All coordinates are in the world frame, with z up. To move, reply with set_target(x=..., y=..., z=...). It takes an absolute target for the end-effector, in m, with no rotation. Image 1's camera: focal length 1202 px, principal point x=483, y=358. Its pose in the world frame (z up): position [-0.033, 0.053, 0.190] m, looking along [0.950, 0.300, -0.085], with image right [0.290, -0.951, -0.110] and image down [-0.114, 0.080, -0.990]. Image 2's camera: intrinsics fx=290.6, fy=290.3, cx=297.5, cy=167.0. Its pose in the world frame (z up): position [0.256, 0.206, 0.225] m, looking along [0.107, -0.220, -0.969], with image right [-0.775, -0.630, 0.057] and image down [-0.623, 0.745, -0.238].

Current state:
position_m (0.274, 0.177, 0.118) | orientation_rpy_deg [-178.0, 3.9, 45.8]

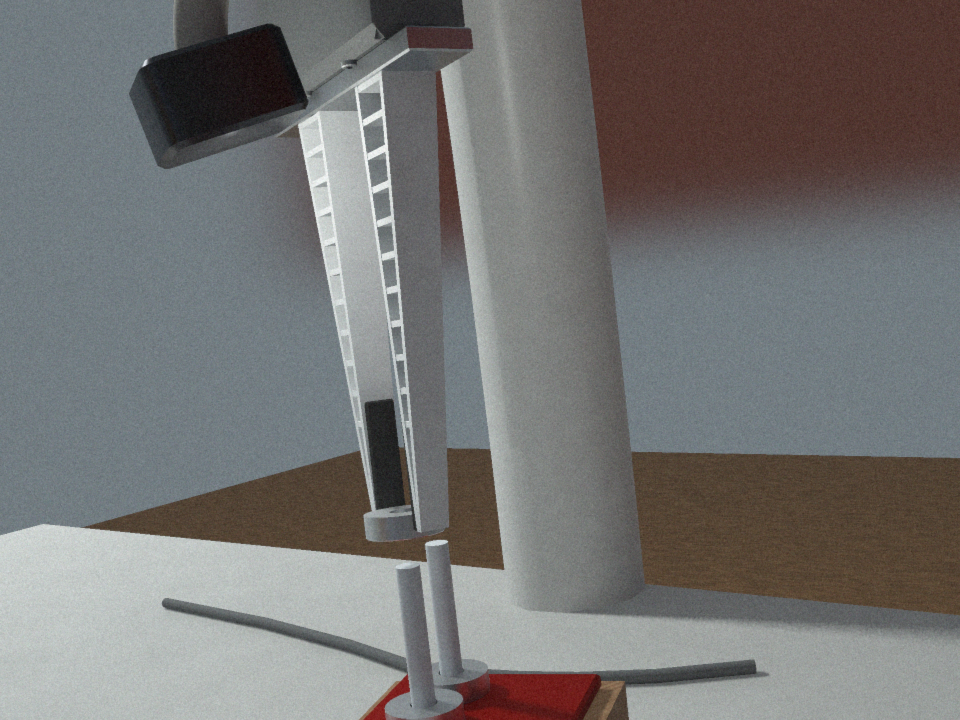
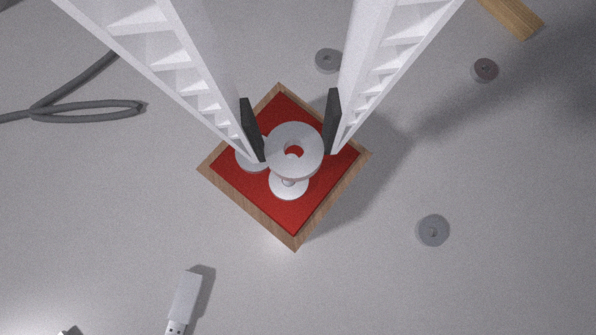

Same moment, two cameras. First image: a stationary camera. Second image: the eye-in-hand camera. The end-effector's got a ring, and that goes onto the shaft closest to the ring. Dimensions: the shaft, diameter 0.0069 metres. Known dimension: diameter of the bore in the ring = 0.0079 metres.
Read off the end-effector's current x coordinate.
0.274 m
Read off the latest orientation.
[-178.0, 3.9, 45.8]
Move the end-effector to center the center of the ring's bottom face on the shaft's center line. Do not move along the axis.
set_target(x=0.275, y=0.178, z=0.118)
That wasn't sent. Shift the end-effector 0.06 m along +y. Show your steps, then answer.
Now at (0.274, 0.177, 0.118)
Move by (0.000, 0.060, 0.000)
x: 0.274 + 0.000 = 0.274
y: 0.177 + 0.060 = 0.237
z: 0.118 + 0.000 = 0.118
So: set_target(x=0.274, y=0.237, z=0.118)
